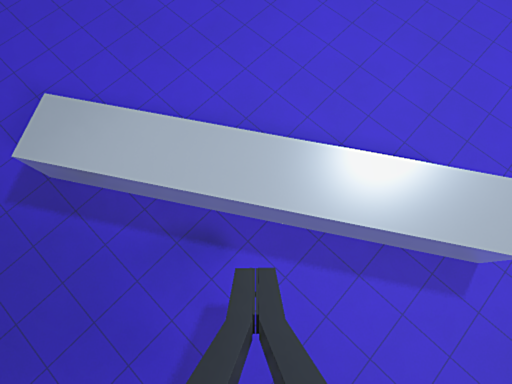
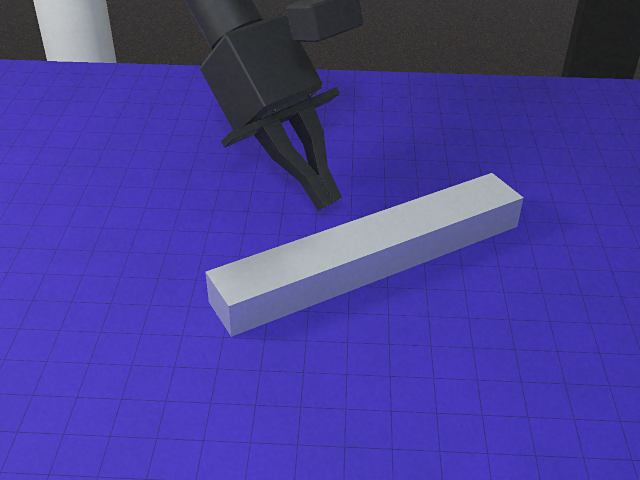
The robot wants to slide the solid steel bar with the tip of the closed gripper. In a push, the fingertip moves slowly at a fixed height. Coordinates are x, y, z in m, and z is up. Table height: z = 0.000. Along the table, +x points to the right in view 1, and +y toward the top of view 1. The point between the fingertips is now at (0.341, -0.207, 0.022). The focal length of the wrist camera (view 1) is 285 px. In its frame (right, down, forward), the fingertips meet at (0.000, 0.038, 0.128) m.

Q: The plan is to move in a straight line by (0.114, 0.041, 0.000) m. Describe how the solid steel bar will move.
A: It slides, and turns counterclockwise by about 10° (seen from above).

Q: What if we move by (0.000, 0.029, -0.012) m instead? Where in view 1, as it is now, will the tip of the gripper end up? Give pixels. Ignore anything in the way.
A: (255, 219)
